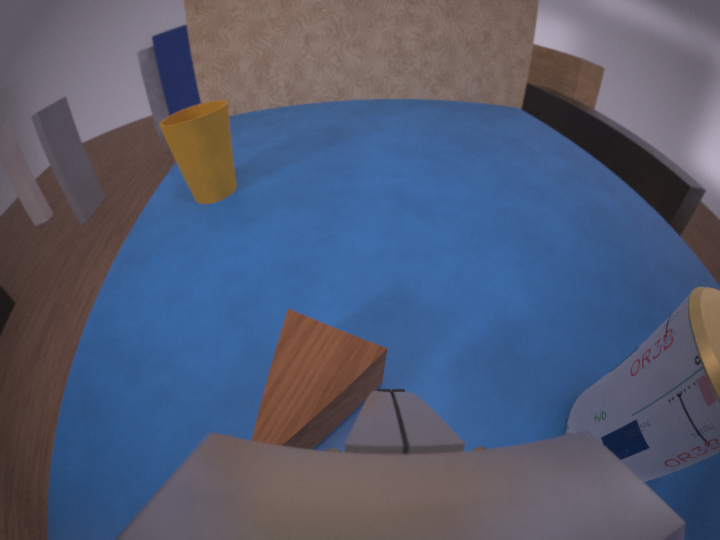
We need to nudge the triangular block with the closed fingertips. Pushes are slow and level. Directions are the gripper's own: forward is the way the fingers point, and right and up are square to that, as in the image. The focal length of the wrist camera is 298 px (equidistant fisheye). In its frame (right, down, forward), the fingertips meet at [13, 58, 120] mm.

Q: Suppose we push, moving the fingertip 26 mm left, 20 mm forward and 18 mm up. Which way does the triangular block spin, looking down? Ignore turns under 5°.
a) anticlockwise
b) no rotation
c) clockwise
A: a

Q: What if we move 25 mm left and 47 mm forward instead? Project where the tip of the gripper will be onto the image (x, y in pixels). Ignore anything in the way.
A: [343, 361]

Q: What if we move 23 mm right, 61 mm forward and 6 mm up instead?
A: [421, 346]

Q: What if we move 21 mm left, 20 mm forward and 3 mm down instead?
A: [346, 387]

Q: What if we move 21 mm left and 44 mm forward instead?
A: [348, 363]

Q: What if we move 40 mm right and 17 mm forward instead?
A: [466, 384]

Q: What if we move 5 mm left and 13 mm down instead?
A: [376, 426]

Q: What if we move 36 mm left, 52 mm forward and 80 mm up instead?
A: [328, 221]
